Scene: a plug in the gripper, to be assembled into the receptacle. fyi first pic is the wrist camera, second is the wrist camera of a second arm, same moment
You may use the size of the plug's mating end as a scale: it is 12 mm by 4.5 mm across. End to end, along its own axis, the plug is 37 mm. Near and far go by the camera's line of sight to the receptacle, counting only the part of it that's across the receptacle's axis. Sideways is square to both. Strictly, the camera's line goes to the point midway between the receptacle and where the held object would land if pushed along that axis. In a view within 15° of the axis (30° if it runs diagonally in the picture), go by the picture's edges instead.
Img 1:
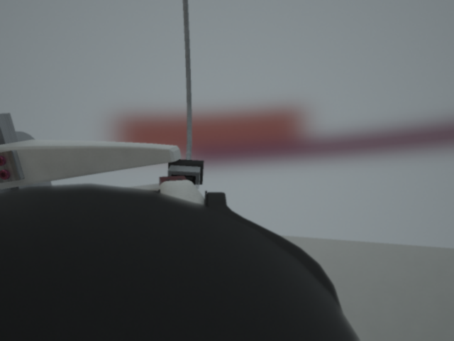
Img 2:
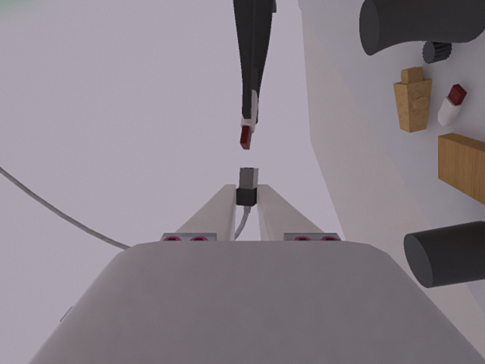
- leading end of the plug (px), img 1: [171, 180]
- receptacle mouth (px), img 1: [183, 179]
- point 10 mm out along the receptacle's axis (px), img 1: [181, 185]
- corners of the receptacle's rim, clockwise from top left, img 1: [171, 174], [195, 175], [195, 185], [170, 184]
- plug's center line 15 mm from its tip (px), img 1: [177, 190]
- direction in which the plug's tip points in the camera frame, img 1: [-0.34, -0.27, 0.90]
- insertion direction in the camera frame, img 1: [-0.05, -0.24, 0.97]
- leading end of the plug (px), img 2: [244, 146]
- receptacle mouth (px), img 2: [249, 167]
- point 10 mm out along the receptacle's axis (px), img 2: [250, 152]
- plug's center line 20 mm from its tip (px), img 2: [249, 117]
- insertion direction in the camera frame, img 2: [-0.06, 0.99, 0.09]
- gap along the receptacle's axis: 13 mm
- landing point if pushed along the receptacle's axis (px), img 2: [243, 167]
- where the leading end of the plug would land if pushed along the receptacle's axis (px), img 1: [174, 173]
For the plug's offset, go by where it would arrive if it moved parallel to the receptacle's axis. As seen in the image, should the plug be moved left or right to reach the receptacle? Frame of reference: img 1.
Right
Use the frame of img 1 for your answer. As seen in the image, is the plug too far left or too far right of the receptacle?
Too far left
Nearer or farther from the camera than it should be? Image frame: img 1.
nearer
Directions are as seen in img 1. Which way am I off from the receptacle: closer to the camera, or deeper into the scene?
Closer to the camera.
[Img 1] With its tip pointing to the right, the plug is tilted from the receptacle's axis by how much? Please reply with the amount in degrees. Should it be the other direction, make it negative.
-17
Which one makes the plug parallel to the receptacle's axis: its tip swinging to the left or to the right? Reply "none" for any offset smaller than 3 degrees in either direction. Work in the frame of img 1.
right
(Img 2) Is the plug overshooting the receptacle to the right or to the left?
left
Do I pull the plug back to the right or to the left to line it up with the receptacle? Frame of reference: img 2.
right
